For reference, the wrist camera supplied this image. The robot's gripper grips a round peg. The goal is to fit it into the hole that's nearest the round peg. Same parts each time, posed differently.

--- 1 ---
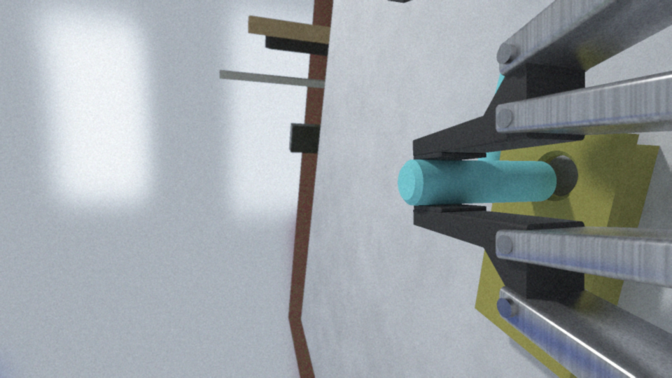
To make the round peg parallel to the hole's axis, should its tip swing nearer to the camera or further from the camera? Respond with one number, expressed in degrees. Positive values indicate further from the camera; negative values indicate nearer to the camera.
0
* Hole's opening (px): (554,175)
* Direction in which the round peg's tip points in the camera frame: [0.96, -0.01, 0.29]

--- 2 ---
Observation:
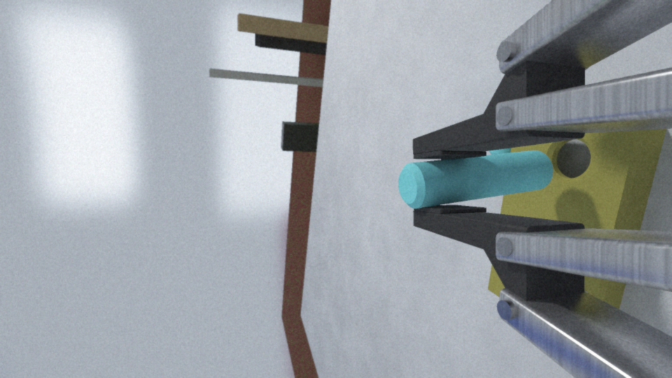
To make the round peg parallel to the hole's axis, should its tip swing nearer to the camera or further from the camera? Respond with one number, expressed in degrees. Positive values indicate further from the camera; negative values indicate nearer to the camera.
-1
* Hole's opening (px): (567,158)
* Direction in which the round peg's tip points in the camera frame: [0.94, -0.11, 0.32]

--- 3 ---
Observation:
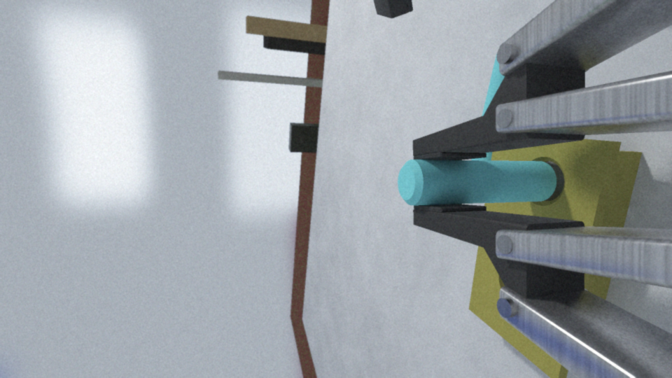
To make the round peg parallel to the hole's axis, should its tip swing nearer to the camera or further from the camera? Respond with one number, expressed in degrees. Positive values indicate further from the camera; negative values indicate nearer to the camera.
0
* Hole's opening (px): (542,181)
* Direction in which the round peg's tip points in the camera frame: [0.96, -0.01, 0.29]

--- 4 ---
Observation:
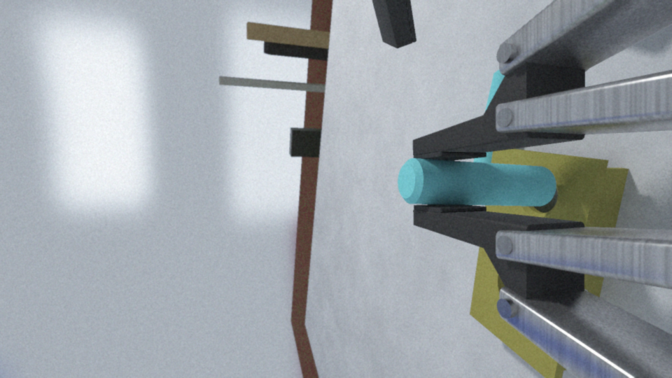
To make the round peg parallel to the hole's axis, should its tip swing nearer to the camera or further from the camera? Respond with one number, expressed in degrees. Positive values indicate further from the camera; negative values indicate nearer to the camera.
0
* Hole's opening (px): (537,194)
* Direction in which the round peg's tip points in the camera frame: [0.95, 0.03, 0.30]
